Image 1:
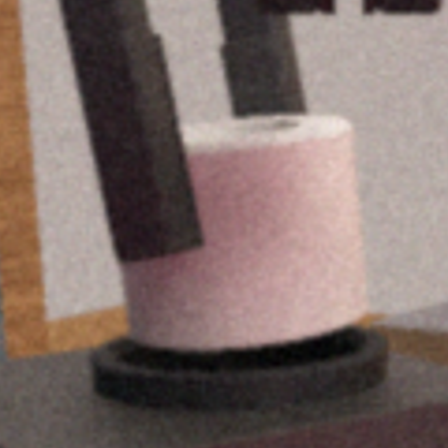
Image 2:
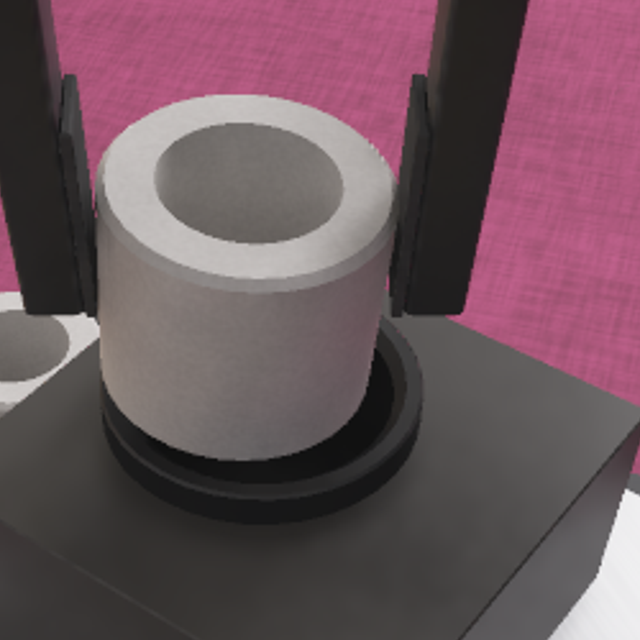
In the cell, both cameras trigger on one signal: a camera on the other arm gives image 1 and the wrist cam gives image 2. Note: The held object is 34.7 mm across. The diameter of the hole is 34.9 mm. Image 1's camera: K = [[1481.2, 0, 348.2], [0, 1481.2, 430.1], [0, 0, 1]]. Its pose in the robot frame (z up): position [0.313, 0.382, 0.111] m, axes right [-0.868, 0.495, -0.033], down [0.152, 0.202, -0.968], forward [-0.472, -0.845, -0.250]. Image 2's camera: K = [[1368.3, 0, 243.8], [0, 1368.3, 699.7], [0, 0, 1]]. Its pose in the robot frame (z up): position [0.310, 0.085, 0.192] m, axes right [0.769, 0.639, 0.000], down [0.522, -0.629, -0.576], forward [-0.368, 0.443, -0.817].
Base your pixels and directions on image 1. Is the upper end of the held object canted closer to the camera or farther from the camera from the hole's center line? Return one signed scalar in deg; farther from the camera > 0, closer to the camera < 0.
-2

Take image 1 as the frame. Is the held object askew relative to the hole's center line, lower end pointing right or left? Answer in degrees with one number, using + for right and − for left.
4

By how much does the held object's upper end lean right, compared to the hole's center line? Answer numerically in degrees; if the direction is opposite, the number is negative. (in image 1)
-4

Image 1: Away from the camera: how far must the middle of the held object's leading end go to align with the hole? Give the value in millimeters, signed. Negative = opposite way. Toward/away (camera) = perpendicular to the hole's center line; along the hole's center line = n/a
-3.1

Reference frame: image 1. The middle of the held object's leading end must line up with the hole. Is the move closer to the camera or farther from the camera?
closer

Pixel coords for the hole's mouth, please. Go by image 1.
(239, 344)

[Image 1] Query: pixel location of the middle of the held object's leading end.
(248, 318)

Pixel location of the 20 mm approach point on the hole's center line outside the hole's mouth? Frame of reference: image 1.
(232, 203)

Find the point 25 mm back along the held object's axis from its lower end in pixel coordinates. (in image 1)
(228, 144)

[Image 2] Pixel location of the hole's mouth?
(261, 379)

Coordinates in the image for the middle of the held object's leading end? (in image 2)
(235, 360)

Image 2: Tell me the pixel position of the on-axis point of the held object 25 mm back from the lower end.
(247, 195)

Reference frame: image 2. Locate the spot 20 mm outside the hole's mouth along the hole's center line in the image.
(263, 250)

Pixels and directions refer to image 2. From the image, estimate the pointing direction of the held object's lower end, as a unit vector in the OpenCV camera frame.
[-0.06, 0.54, 0.84]

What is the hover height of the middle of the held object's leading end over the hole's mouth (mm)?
3.1 mm

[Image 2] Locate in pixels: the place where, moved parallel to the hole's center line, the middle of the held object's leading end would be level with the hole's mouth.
(235, 379)

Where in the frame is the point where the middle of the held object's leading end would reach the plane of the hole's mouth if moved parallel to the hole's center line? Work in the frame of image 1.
(249, 339)

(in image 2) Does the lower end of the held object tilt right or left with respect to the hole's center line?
left
